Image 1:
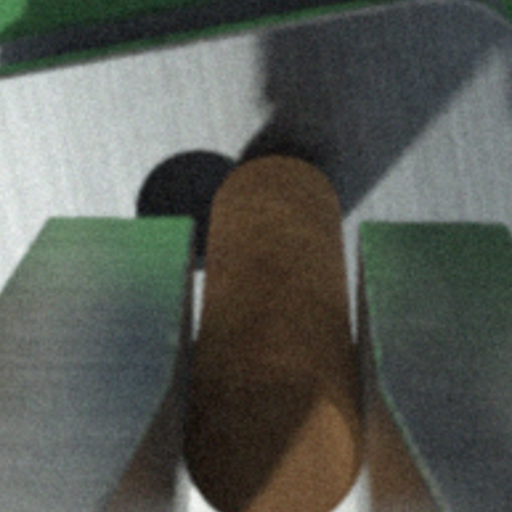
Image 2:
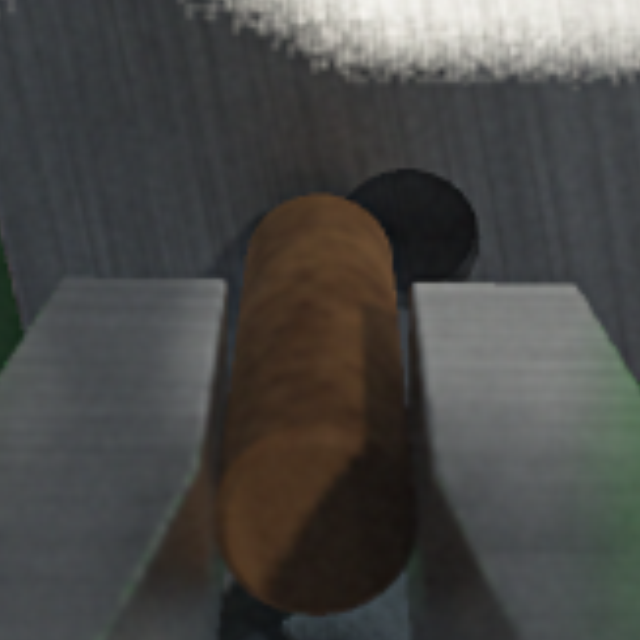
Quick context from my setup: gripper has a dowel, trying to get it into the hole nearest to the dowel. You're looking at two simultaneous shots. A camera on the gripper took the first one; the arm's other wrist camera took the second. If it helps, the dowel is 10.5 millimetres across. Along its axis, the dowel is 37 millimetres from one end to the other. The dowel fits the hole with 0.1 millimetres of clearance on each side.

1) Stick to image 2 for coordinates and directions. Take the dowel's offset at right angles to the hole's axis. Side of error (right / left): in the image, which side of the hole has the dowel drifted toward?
Left
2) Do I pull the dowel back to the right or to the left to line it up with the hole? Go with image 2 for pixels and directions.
right
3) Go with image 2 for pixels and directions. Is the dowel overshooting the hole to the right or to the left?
left
